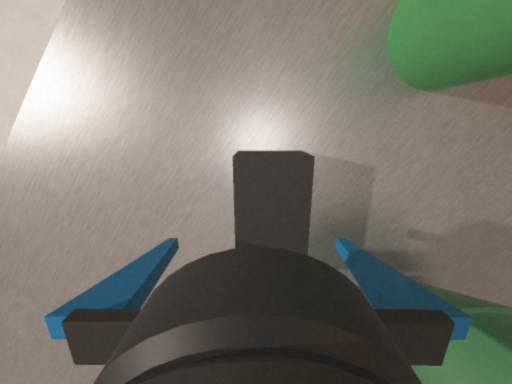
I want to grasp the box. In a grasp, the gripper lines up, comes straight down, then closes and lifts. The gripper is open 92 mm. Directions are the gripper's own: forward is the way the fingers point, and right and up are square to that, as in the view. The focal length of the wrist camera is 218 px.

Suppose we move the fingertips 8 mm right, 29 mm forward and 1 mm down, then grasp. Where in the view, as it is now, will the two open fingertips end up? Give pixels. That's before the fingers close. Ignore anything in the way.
[203, 223] and [332, 223]

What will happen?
It's held firmly, and lifts cleanly.
